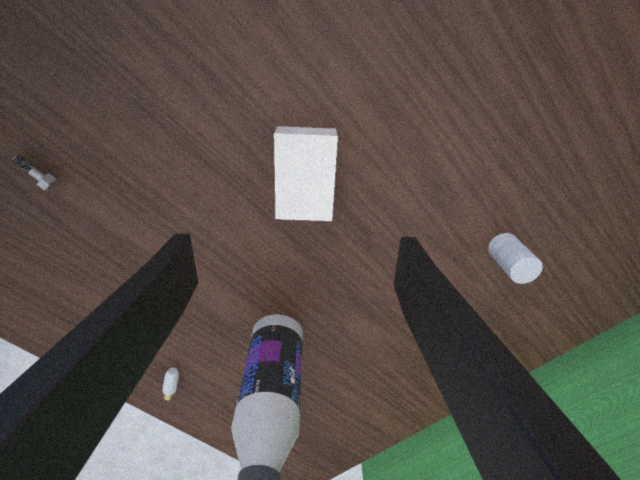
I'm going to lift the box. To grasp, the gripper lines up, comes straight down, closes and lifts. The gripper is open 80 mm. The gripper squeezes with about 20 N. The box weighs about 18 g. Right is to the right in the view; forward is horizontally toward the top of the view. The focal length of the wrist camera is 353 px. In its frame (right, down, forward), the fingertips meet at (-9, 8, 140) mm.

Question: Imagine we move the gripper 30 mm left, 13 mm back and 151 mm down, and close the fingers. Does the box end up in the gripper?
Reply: No

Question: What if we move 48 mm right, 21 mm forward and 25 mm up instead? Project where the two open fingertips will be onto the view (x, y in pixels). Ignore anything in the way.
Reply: (317, 245) and (576, 249)

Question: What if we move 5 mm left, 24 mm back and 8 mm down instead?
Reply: (198, 296) and (377, 298)

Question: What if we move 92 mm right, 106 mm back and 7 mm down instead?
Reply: (395, 412) and (536, 413)

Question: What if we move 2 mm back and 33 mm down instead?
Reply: (215, 225) and (382, 227)

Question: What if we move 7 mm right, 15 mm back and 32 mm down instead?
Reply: (232, 250) and (393, 252)

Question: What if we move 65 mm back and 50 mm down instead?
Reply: (237, 306) and (369, 307)

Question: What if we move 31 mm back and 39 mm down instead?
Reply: (226, 270) and (376, 272)

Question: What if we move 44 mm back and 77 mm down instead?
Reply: (241, 253) and (365, 255)
